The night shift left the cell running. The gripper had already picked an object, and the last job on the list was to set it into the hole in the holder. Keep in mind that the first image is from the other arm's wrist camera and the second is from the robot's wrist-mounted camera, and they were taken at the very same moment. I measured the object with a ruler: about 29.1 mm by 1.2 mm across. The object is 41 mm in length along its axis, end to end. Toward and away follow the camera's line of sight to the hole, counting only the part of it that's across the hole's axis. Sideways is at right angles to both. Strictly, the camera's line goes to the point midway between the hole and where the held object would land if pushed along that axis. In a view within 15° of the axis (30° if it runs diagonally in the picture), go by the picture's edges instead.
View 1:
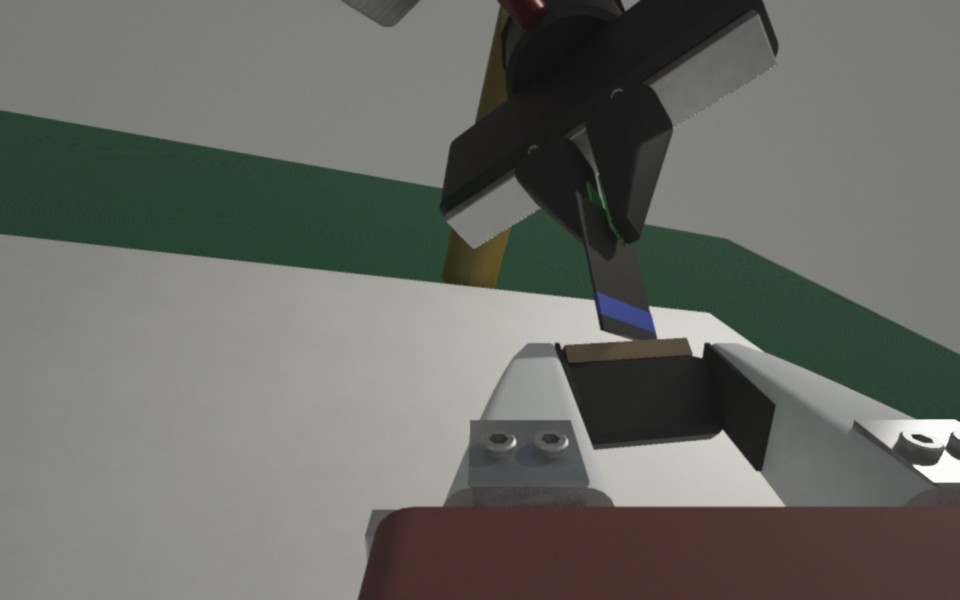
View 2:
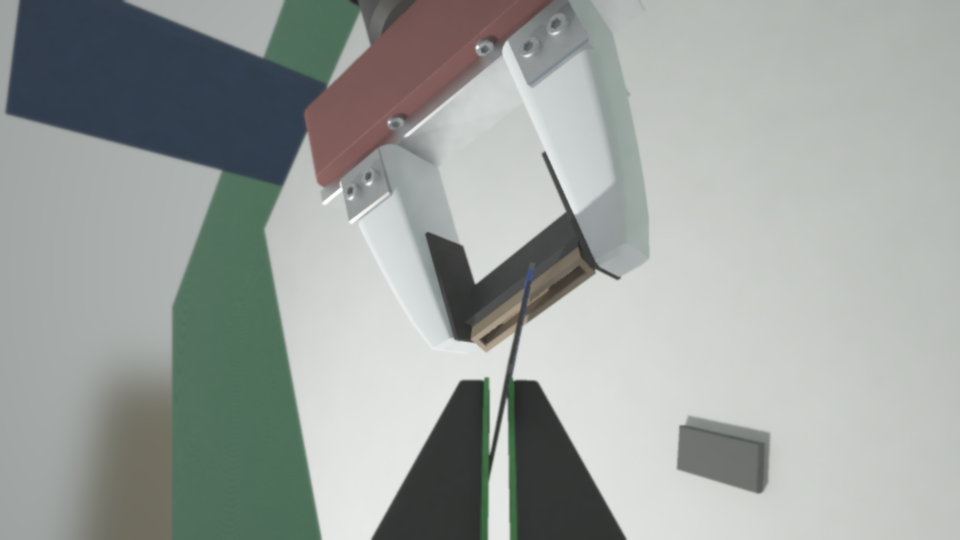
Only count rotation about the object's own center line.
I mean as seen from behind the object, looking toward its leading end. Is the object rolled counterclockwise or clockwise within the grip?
Clockwise
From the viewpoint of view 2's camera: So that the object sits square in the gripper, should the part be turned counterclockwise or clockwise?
Counterclockwise
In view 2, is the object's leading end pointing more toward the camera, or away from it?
Away
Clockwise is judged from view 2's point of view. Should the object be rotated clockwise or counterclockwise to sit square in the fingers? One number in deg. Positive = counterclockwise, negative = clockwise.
9
